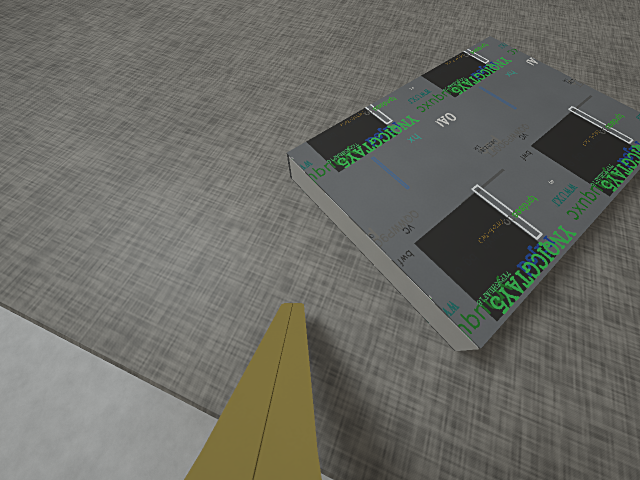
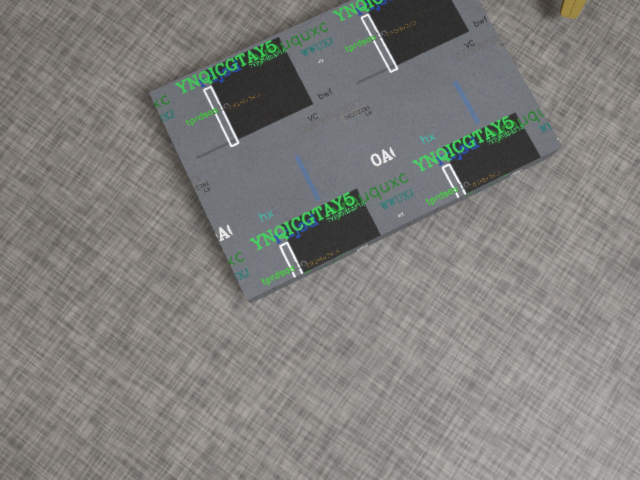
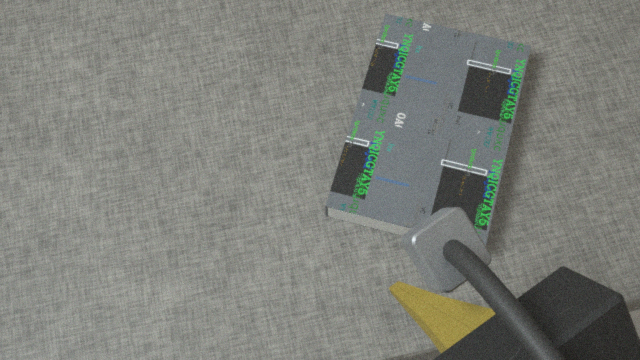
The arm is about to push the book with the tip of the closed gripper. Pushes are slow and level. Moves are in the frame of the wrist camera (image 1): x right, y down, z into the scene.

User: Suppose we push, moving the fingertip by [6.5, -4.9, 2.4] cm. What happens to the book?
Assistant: It slides along with almost no turn.

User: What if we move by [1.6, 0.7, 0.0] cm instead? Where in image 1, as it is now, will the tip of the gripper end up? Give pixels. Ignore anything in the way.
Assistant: [329, 322]

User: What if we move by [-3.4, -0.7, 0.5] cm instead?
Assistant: [217, 289]

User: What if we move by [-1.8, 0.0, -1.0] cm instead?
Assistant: [244, 313]
